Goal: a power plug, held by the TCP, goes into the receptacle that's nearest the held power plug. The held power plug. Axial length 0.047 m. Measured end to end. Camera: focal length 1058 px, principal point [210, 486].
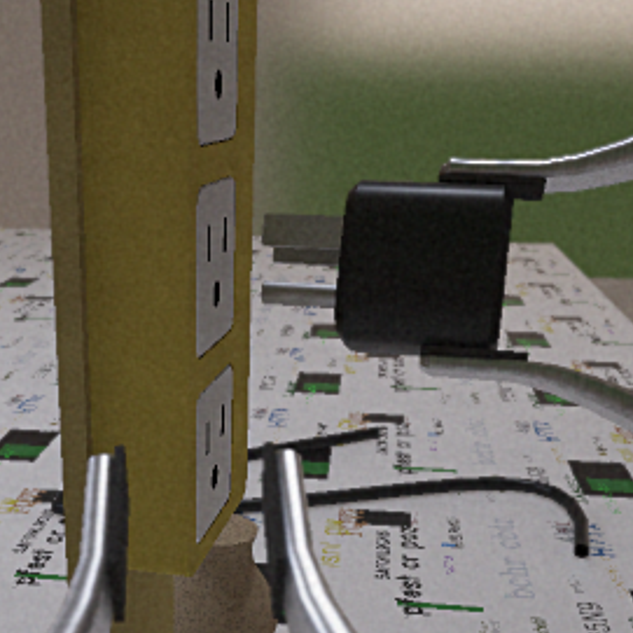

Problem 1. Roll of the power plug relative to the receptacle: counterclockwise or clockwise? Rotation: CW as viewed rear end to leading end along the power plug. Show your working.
Across its leading end, its midline runs from [261, 303] to [270, 224]
Matched to the receptacle, that would run from [264, 303] to [267, 222]
So it's rolled about 24° clockwise
Answer: Clockwise
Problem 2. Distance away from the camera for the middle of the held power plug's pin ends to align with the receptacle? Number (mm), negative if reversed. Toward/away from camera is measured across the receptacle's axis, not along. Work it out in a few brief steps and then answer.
Leading end at [266, 263], receptacle at [216, 264]
Gap along the axis ≈ 9.2 mm
Pushed straight in, it lands at [222, 261]
Its miss has a component of 5.3 px away from the camera
Scale that way ≈ 1.2 px/mm
Offset = 5.3 / 1.2 = 4.4 mm
Answer: -4.4
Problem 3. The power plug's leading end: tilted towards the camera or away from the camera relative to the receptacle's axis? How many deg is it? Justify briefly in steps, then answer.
If it were straight, the power plug would be seen about 78° from end-on
It's seen about 78° from end-on
Its rear end leans 78 - 78 = 0°
Answer: 0°
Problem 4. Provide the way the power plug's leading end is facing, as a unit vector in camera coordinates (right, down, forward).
[-0.97, -0.10, 0.24]
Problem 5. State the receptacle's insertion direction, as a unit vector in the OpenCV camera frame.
[-0.97, -0.10, 0.24]
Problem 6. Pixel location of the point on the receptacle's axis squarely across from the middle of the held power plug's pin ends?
[261, 267]
